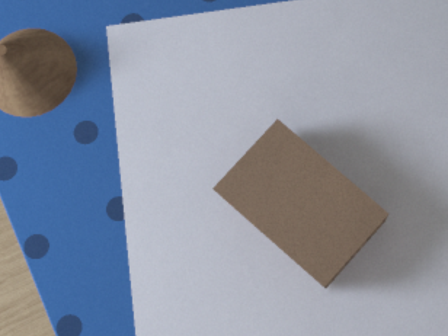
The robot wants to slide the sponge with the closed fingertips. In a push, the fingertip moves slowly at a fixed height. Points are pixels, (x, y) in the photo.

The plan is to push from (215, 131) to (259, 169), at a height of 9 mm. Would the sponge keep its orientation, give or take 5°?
Yes
